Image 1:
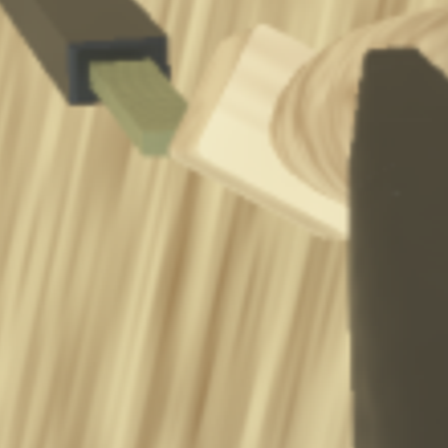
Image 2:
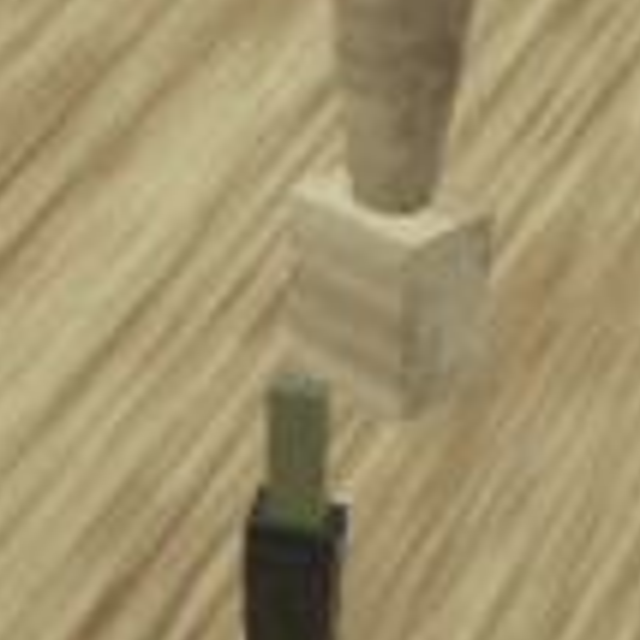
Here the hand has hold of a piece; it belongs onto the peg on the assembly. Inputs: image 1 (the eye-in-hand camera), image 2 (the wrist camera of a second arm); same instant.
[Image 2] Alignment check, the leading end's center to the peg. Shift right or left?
left
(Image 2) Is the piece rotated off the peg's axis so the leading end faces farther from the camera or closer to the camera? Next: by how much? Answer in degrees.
closer, 19.2 degrees
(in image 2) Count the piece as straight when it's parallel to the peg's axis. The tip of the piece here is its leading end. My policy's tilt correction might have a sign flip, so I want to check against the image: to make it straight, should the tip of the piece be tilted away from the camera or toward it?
The tip should be tilted away from the camera.
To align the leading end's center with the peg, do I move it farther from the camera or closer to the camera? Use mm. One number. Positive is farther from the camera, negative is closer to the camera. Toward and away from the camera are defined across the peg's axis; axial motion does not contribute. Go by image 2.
0.6
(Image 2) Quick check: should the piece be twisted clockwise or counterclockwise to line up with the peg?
counterclockwise
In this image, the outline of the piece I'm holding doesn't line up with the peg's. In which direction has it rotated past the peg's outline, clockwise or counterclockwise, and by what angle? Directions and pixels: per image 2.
Clockwise, 31.2°.
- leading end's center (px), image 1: x=274, y=136
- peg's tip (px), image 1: x=176, y=143
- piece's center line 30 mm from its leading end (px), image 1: x=347, y=130
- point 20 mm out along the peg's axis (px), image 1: x=241, y=223
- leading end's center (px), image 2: x=383, y=374
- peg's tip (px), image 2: x=300, y=384
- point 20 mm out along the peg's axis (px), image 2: x=305, y=235
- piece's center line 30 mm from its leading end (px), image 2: x=398, y=62
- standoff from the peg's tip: 3.0 mm
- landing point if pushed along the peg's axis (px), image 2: x=381, y=394
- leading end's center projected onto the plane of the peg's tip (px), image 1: x=264, y=126
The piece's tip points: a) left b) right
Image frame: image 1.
b
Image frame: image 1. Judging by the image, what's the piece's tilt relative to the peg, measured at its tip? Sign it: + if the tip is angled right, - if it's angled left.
6.2°
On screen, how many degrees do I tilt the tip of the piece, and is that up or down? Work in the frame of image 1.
18.1°, up
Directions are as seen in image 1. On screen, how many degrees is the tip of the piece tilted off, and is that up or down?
18.1°, down
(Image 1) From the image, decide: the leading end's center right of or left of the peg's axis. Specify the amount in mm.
right, 7.5 mm
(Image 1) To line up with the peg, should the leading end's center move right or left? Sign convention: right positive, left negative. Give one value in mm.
-7.5
